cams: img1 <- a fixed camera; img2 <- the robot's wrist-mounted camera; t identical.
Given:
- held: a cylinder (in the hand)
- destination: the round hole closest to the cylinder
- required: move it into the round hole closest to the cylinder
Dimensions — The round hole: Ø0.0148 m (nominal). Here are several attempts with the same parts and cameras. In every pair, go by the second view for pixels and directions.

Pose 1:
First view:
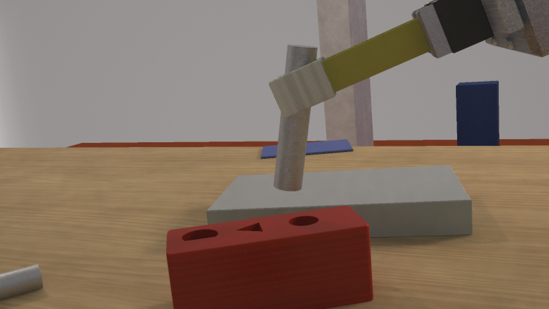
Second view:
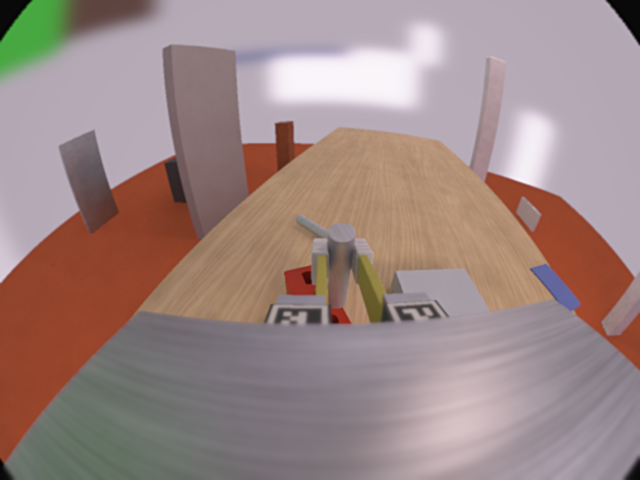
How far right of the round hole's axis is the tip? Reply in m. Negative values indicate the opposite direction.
0.0042
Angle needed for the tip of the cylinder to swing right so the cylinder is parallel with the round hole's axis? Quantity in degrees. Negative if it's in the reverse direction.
-0.1
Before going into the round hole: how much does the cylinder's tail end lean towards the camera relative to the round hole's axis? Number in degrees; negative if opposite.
11.0
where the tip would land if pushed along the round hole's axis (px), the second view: [335, 313]
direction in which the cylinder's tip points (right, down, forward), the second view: [0.02, 0.66, 0.75]
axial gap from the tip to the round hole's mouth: 0.0162 m

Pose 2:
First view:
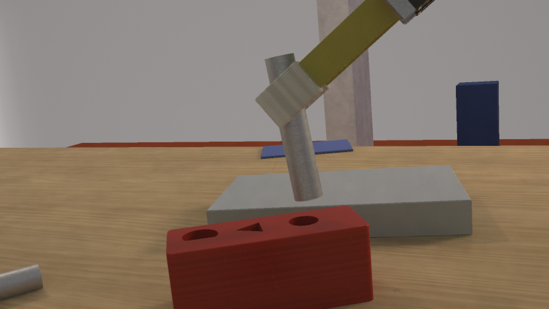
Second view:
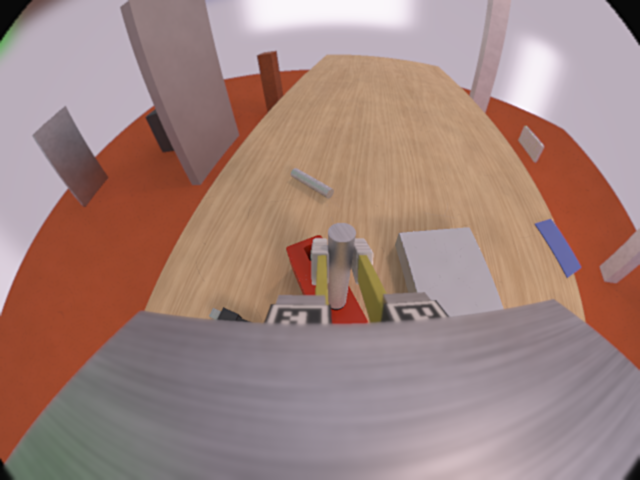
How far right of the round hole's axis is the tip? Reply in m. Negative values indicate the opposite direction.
0.0002
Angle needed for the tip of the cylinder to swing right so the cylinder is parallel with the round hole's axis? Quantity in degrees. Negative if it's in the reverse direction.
1.9
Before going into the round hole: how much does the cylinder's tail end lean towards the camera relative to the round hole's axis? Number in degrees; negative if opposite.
-7.8
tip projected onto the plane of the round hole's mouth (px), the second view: [336, 305]
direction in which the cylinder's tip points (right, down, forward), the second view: [0.02, 0.66, 0.75]
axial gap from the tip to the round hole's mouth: 0.0118 m

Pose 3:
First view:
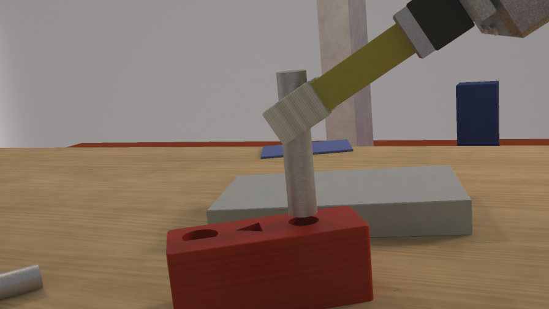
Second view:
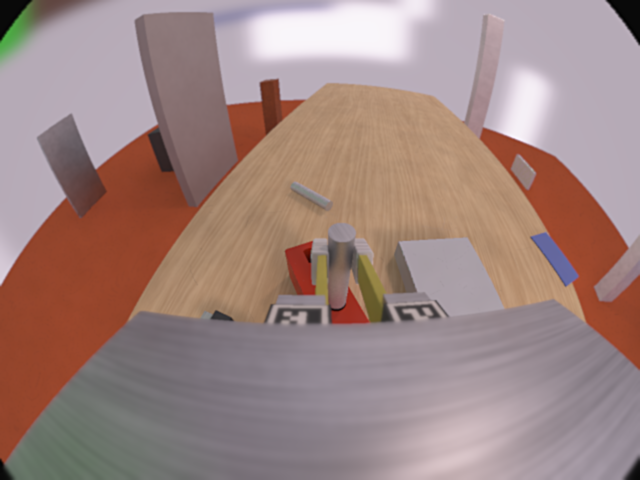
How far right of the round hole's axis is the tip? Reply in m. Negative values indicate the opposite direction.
0.0000
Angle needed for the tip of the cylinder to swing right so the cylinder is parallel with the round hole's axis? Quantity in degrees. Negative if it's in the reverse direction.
0.0
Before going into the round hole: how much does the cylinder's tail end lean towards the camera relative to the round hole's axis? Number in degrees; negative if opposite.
0.0
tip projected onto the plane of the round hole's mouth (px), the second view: [336, 302]
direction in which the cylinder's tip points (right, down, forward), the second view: [0.02, 0.66, 0.75]
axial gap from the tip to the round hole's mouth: 0.0040 m

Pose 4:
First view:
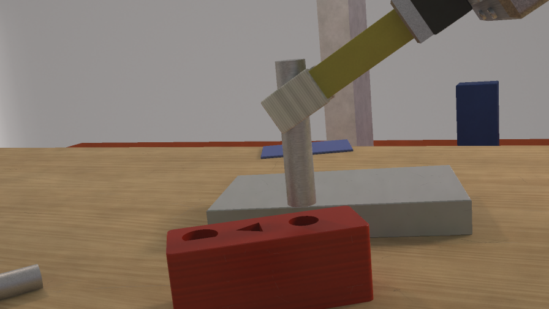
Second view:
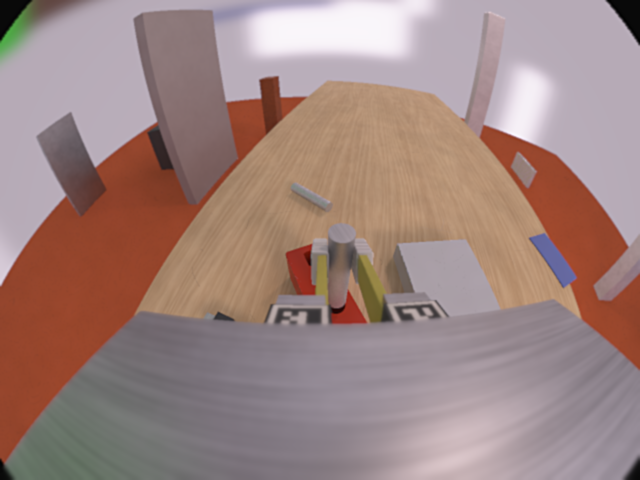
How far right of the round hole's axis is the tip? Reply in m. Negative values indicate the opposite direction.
0.0000
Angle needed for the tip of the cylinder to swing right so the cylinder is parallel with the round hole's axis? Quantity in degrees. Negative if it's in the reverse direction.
0.0
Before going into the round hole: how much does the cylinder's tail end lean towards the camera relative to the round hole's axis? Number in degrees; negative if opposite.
0.0
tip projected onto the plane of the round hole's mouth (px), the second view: [335, 305]
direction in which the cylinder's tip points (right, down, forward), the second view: [0.02, 0.65, 0.76]
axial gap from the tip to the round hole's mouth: 0.0091 m

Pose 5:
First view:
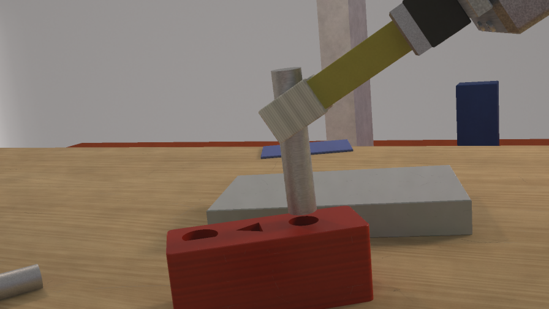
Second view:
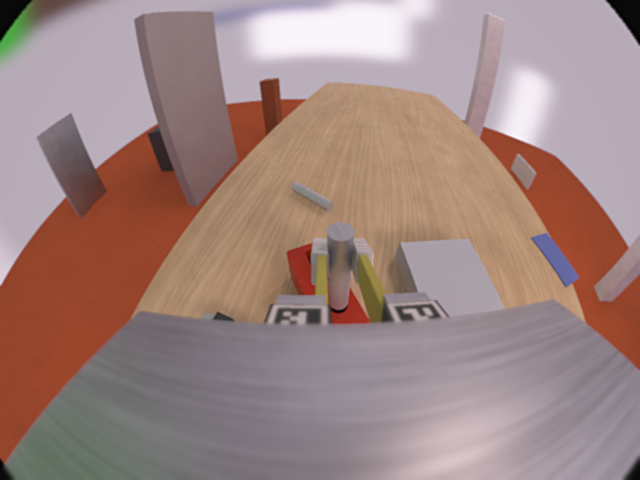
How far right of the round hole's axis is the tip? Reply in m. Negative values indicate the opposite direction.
0.0000
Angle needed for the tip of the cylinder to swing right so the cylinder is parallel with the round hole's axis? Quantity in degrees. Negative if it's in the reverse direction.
-2.0
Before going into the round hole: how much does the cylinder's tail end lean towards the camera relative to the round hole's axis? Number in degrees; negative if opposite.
-1.2
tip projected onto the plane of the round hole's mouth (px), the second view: [338, 304]
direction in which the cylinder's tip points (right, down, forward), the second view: [0.05, 0.68, 0.73]
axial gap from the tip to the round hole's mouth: 0.0053 m

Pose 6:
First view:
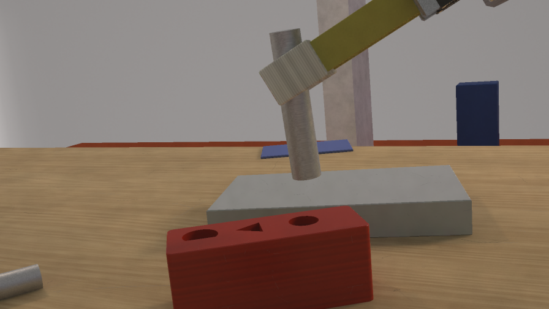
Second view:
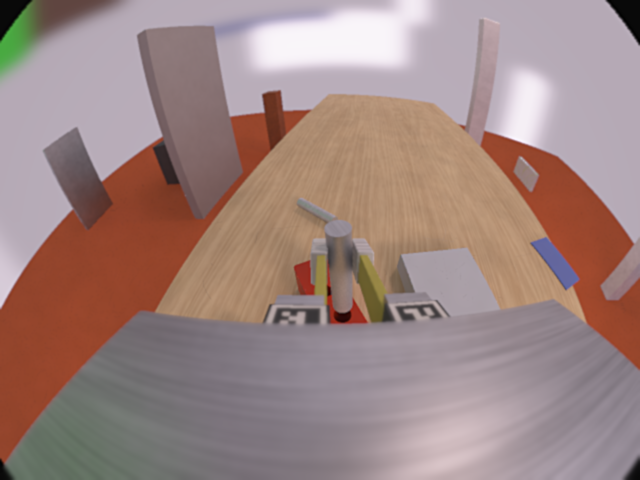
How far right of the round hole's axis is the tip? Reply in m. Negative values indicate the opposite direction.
-0.0005
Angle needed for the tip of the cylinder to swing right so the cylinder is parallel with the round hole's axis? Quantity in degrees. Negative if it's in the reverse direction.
-3.5
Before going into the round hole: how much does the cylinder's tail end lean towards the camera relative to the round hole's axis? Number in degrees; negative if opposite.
-3.1
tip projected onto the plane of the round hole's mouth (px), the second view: [341, 318]
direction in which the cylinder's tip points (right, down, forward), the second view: [0.11, 0.73, 0.68]
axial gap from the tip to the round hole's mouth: 0.0228 m
